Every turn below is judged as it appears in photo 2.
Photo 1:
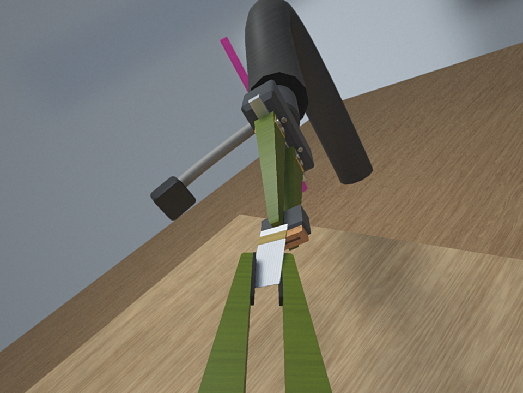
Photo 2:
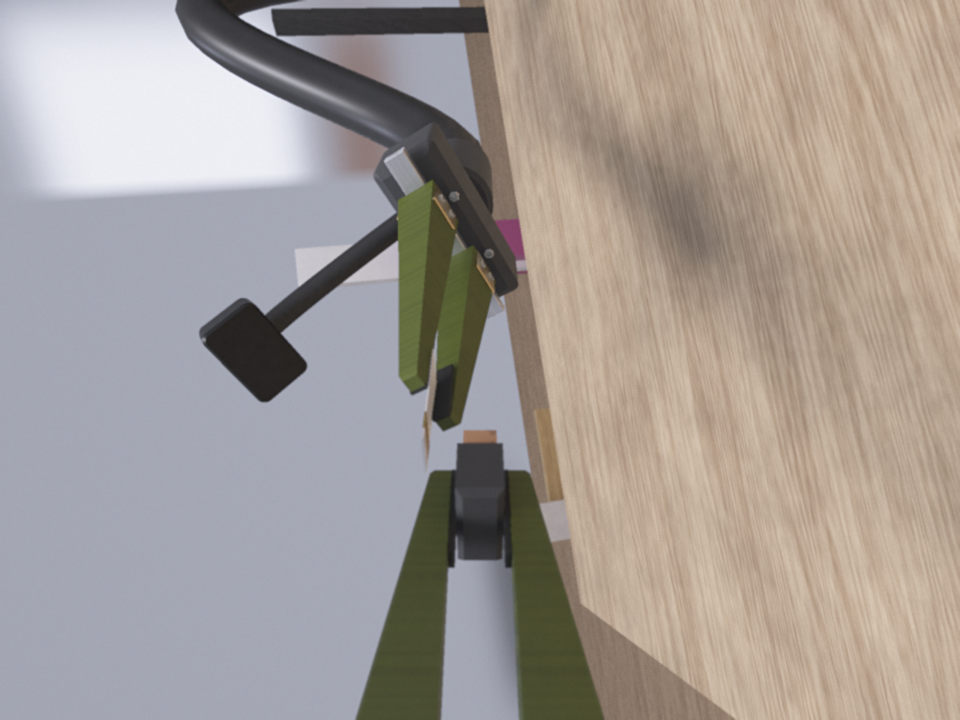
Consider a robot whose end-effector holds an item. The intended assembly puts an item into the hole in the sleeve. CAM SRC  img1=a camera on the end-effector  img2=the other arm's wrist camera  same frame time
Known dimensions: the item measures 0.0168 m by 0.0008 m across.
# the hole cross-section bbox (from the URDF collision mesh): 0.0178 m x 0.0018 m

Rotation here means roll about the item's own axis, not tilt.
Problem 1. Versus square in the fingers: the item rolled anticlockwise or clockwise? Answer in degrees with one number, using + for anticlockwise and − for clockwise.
-31.0

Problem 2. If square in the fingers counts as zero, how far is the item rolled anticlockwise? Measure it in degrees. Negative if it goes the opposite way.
-31.0

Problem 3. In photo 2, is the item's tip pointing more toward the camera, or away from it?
Toward
